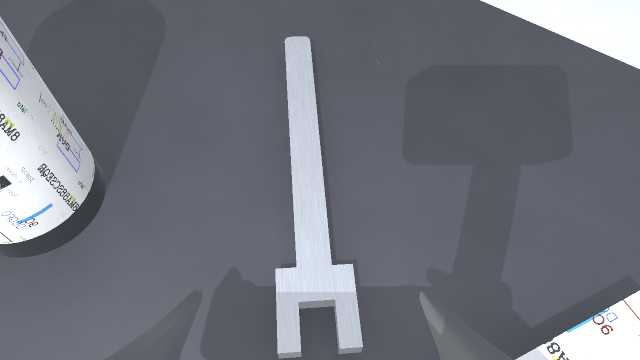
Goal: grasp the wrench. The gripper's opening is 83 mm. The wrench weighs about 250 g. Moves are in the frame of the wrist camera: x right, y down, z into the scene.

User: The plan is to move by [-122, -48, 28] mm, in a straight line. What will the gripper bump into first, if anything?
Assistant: The bottle
